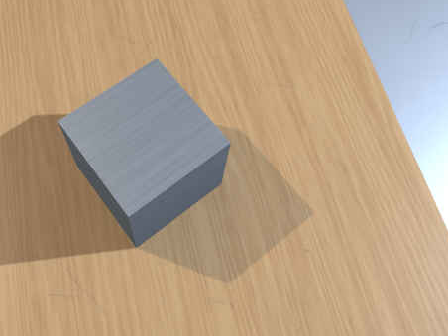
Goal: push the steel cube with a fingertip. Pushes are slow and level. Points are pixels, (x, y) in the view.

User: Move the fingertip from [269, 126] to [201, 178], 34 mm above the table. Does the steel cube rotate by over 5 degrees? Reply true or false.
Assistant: true

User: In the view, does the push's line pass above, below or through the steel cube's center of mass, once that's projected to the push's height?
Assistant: Below it

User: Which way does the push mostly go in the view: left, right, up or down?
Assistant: left
